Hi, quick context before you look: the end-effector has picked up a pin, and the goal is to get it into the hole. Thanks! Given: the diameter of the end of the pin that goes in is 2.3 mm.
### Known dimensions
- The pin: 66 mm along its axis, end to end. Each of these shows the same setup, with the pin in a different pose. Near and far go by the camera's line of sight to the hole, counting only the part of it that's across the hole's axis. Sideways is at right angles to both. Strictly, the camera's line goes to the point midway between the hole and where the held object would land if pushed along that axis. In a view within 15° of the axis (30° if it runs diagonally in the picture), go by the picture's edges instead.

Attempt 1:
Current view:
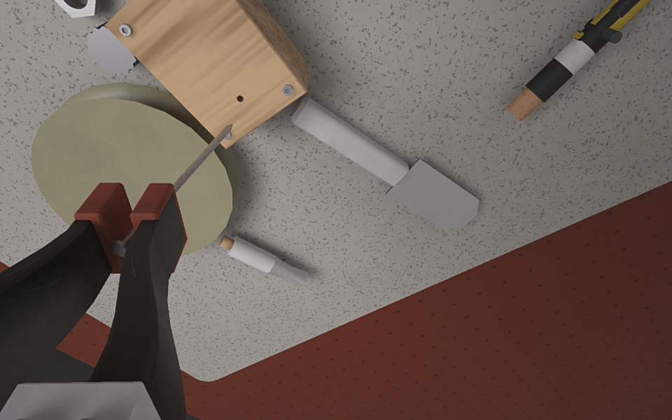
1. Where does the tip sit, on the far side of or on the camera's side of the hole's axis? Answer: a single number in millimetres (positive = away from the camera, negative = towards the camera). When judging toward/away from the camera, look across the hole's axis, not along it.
2.3

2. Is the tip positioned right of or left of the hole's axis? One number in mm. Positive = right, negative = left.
0.9

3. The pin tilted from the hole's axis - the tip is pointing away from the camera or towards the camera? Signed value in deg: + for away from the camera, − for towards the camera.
-11

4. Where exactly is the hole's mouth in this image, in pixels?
(240, 98)

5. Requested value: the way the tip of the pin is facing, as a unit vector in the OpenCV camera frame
[0.25, -0.64, 0.73]

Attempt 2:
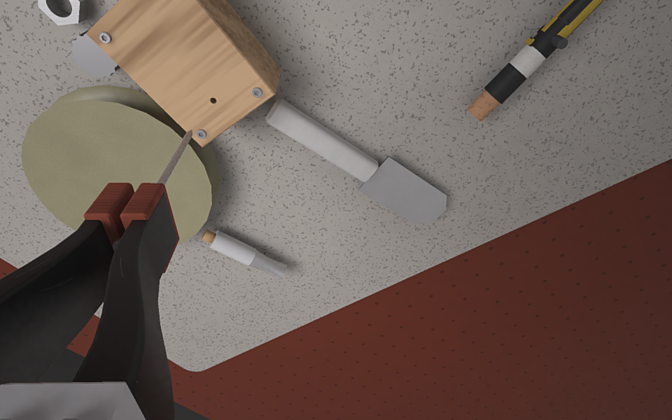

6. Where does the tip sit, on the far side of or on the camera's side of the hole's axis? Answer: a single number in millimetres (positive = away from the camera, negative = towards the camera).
1.3

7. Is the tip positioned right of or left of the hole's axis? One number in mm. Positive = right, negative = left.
-1.6

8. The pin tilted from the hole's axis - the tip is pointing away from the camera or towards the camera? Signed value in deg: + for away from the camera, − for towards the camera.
0

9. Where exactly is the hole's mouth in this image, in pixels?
(213, 100)

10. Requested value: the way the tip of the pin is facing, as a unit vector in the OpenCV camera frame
[-0.03, -0.60, 0.80]

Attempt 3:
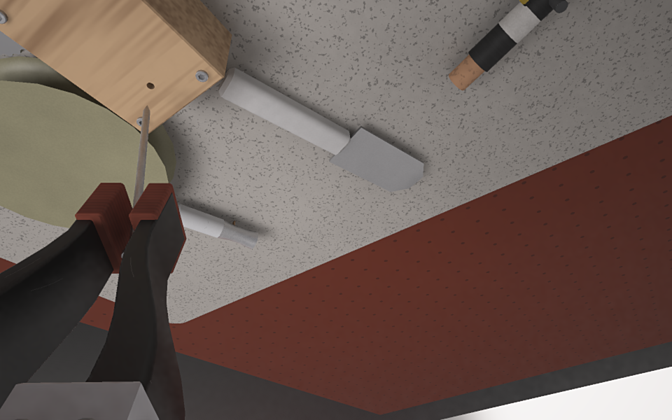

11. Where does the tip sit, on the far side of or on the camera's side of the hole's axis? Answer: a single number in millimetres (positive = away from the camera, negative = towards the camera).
2.0

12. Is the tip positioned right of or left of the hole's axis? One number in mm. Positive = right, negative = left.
1.2

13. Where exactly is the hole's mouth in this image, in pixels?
(150, 86)

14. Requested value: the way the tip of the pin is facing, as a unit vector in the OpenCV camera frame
[-0.24, -0.74, 0.63]

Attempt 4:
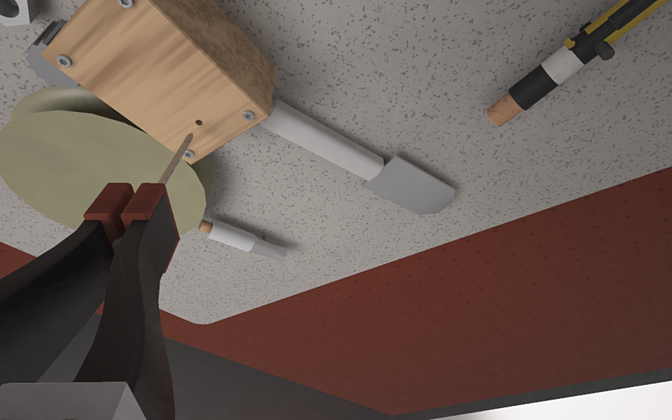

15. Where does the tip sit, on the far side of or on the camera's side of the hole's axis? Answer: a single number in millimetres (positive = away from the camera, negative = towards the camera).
3.0

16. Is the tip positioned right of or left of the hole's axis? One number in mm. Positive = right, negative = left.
-1.2

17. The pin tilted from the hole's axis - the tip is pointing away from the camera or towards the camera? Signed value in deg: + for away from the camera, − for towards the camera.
14

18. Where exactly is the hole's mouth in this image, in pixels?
(199, 122)

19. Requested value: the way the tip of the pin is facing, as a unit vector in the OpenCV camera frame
[-0.03, -0.59, 0.81]

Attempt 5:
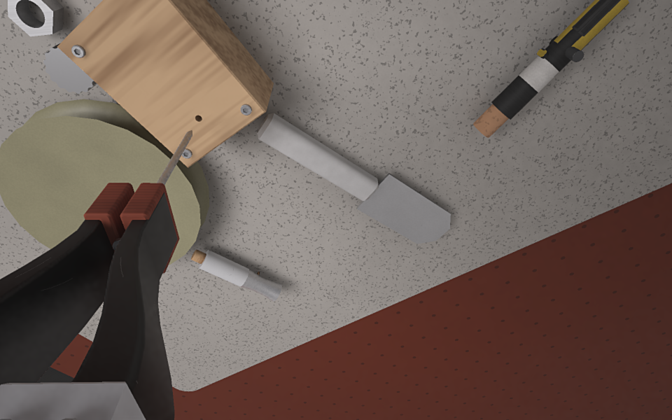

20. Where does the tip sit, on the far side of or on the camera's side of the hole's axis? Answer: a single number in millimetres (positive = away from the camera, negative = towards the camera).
0.0

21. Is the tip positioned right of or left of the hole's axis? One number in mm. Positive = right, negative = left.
0.0

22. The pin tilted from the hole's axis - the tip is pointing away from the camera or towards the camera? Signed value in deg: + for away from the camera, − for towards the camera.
0

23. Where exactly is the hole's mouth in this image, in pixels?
(198, 118)

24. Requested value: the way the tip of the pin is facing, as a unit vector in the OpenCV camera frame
[-0.03, -0.60, 0.80]

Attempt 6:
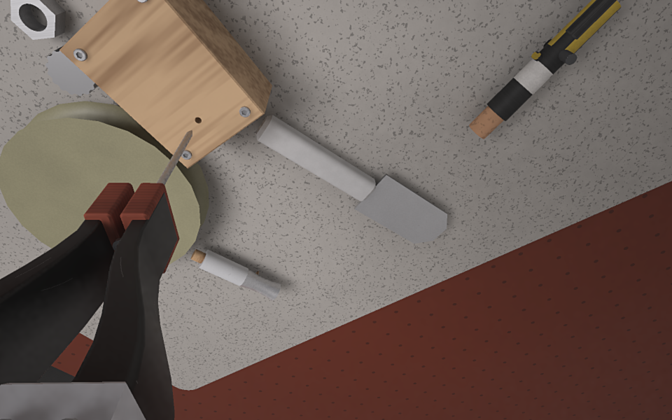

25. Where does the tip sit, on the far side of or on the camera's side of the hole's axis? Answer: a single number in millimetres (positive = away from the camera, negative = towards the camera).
-2.1

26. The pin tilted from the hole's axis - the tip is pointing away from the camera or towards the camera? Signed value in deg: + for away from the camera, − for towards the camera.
0

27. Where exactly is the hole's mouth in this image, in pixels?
(198, 120)

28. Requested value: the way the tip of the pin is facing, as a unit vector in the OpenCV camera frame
[-0.03, -0.60, 0.80]

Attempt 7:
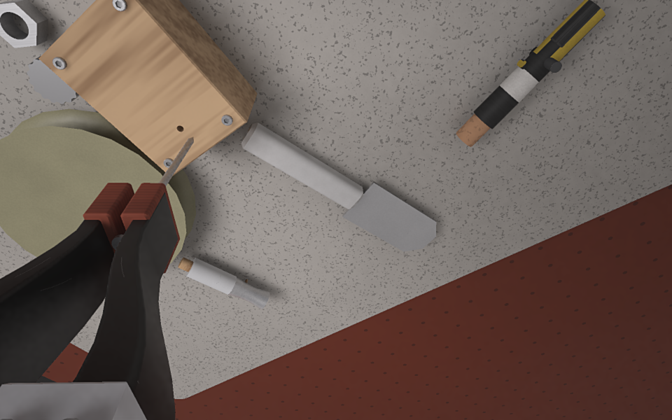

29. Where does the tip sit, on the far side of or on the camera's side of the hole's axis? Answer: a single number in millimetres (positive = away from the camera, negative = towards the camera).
-5.6

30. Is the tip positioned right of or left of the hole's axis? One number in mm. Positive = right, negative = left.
5.6

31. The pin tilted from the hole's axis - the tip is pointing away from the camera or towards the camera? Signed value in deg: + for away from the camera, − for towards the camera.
2

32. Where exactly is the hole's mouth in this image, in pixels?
(180, 128)

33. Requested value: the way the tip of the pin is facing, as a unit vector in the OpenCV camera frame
[-0.03, -0.56, 0.83]

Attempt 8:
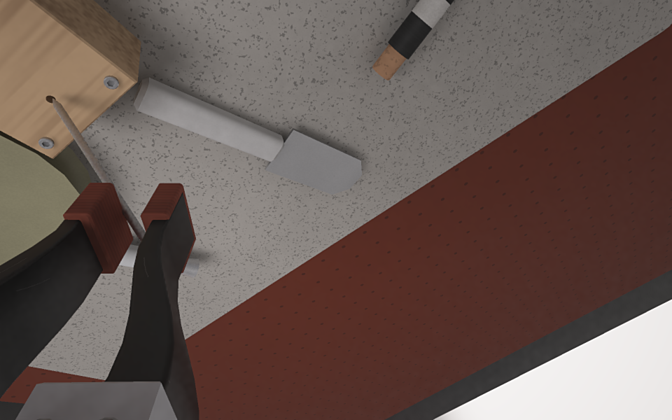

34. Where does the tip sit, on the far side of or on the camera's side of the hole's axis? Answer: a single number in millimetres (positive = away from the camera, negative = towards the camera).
-2.0

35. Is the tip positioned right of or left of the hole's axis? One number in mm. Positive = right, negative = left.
0.5

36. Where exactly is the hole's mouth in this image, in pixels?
(50, 99)

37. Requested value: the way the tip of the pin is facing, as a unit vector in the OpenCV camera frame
[-0.63, -0.71, 0.32]
